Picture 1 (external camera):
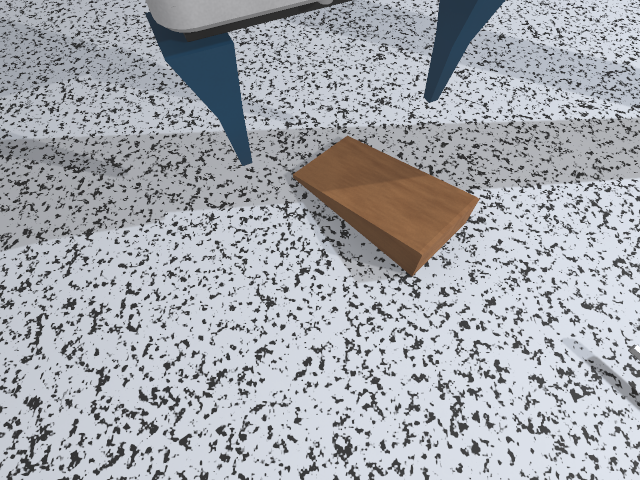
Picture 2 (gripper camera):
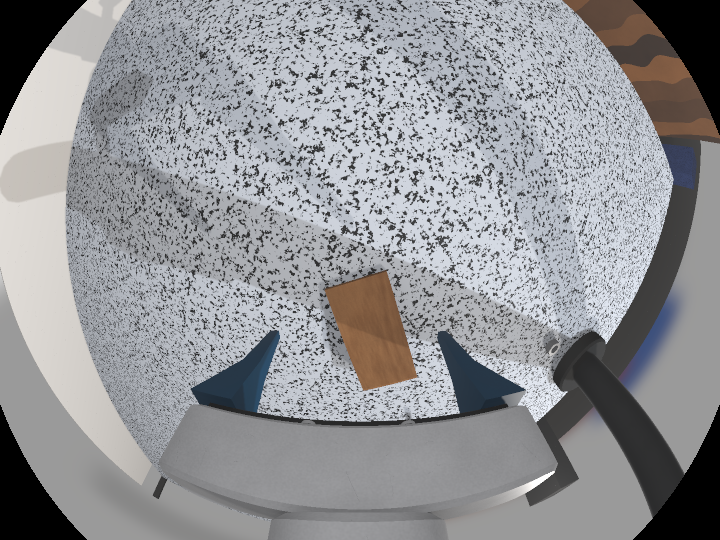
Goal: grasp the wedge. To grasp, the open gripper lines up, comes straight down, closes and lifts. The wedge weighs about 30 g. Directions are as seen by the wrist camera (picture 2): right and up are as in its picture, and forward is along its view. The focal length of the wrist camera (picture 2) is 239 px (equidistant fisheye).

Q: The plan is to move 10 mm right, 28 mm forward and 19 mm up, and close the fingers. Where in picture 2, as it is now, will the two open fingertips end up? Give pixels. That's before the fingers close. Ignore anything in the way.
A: (304, 297) and (439, 297)

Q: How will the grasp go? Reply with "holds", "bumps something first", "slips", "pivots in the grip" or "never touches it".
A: slips
